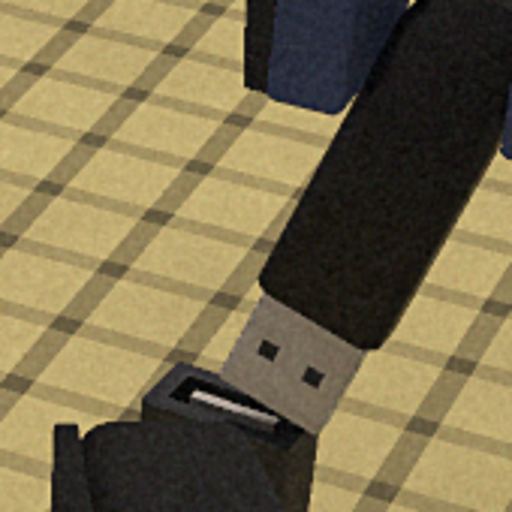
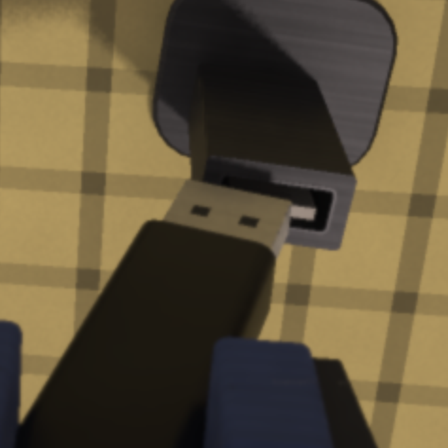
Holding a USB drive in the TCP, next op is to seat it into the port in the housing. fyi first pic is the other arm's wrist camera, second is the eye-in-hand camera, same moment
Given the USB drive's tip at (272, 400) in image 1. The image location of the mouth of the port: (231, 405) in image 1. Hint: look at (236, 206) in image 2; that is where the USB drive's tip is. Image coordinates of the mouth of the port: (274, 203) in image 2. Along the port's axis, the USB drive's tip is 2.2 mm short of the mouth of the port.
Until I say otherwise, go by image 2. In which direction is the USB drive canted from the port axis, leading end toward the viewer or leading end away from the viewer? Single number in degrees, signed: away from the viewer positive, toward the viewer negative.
-5
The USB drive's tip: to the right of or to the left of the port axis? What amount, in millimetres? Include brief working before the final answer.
Leading end at (236, 206), port at (274, 203)
Gap along the axis ≈ 2.2 mm
Pushed straight in, it lands at (235, 198)
Its miss has a component of 36.9 px to the left
Scale that way ≈ 9.01 px/mm
Offset = 36.9 / 9.01 = 4.1 mm
Answer: Left, 4.1 mm
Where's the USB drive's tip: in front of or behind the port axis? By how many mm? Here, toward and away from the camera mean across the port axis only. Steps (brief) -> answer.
Image 2: leading end at (236, 206), port at (274, 203)
Image 1: leading end at (272, 400), port at (231, 405)
Let g be the gap along the axis, d the offset away from image 2's camera, and s the offset to the right in image 2
s ≈ -4.1 mm
In image 2 it looks -0.6 mm out along the axis: 0.41 g + 0.91 d + 0.03 s = -0.6
In image 1 it looks 1.0 mm out along the axis: 0.84 g + 0.54 d + 0.01 s = 1.0
Solving: g = 2.2 mm, d = -1.5 mm
Answer: In front, 1.5 mm
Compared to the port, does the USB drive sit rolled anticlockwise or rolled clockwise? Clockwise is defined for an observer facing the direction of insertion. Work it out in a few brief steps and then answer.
Across its leading end, its midline runs from (185, 194) to (290, 217)
Matched to the port, that would run from (185, 191) to (289, 221)
So it's rolled about 5° anticlockwise
Answer: Anticlockwise
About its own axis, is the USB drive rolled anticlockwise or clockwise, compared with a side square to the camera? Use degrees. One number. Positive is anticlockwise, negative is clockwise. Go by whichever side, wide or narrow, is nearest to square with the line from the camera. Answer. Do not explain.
17
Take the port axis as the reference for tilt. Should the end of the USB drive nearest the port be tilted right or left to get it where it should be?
left
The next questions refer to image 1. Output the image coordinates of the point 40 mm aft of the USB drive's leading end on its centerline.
(452, 78)
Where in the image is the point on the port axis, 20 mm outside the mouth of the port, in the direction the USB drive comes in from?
(251, 240)
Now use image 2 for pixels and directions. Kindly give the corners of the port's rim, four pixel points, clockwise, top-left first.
(222, 174), (335, 191), (325, 232), (214, 216)
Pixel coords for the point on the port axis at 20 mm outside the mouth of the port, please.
(292, 287)
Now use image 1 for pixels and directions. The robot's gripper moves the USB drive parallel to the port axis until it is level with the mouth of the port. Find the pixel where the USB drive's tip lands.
(270, 418)
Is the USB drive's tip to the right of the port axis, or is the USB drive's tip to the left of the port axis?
Right
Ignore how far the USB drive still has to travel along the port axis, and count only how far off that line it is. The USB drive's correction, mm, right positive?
-4.1 mm
